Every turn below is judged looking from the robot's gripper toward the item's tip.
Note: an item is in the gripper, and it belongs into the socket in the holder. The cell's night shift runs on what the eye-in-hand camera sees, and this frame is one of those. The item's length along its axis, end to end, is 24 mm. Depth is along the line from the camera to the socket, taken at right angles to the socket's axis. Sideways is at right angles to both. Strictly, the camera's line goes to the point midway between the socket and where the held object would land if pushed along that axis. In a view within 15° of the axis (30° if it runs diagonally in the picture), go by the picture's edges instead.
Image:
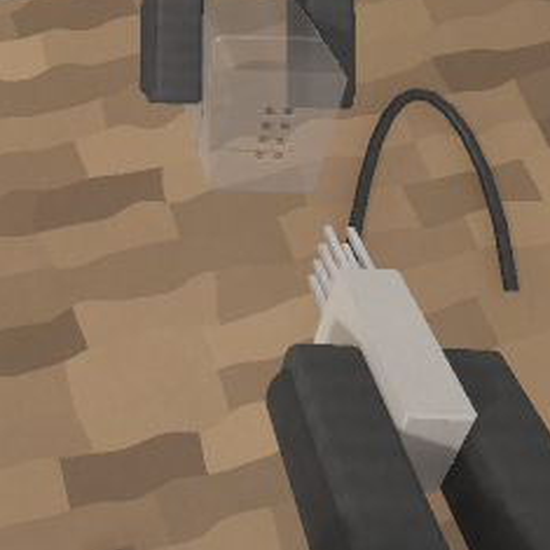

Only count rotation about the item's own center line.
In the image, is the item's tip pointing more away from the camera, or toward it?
Away
